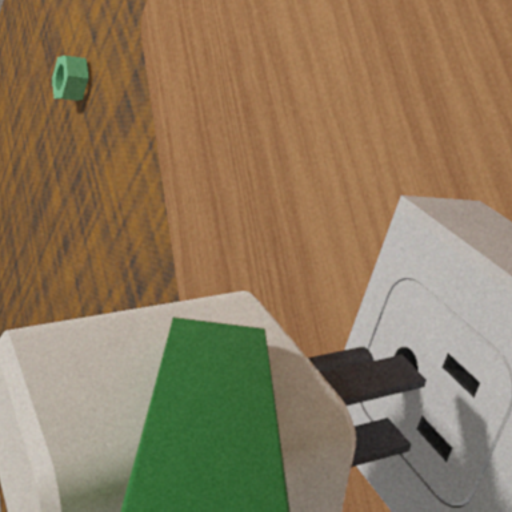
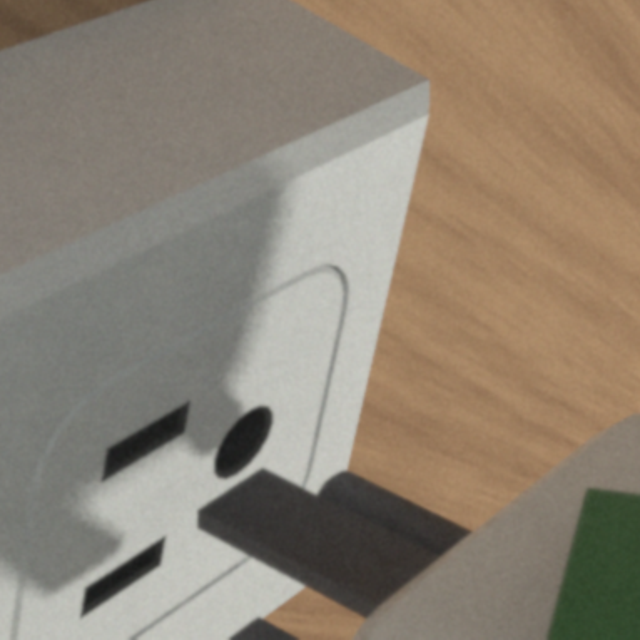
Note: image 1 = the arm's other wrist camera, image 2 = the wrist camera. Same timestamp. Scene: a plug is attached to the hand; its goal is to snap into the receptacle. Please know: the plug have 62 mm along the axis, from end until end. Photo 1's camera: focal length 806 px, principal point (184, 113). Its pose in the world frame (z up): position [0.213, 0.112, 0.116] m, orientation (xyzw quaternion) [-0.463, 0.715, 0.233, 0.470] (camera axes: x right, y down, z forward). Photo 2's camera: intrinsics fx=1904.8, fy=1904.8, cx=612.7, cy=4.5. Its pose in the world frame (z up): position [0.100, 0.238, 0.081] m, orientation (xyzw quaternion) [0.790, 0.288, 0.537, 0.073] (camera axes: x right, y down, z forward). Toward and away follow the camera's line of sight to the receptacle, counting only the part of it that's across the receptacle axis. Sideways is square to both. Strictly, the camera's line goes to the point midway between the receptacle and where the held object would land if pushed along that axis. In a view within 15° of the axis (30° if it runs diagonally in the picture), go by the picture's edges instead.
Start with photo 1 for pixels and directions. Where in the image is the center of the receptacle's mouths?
(427, 386)
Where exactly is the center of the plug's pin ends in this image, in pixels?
(388, 381)
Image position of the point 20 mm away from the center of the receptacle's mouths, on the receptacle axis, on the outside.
(332, 393)
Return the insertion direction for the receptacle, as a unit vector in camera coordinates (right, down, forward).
[0.89, 0.10, 0.45]
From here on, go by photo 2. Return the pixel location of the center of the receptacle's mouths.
(187, 477)
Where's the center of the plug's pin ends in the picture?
(275, 536)
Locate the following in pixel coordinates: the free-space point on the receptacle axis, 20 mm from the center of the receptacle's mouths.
(395, 631)
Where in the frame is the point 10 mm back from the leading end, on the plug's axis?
(384, 593)
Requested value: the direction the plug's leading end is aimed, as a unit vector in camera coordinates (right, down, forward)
[-0.84, -0.26, 0.48]
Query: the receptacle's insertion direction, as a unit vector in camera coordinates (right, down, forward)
[-0.81, -0.42, 0.41]
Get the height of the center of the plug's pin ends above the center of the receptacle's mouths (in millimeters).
8.0
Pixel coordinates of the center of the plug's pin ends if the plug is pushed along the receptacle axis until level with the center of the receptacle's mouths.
(196, 477)
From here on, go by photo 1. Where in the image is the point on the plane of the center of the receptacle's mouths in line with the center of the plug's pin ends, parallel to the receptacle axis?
(424, 379)
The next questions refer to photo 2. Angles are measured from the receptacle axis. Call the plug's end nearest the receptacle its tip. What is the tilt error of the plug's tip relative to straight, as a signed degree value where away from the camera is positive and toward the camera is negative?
+8°
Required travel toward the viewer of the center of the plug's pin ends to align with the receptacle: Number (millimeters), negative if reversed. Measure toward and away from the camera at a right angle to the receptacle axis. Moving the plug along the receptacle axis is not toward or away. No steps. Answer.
1.2
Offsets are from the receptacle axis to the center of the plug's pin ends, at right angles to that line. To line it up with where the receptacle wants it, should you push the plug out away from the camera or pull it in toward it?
Pull in
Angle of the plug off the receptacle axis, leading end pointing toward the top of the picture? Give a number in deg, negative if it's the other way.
-7
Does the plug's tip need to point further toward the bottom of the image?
No
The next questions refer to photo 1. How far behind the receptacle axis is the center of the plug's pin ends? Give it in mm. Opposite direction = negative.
0.4
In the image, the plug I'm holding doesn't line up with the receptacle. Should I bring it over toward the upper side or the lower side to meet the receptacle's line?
lower
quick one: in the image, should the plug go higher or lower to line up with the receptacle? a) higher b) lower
b
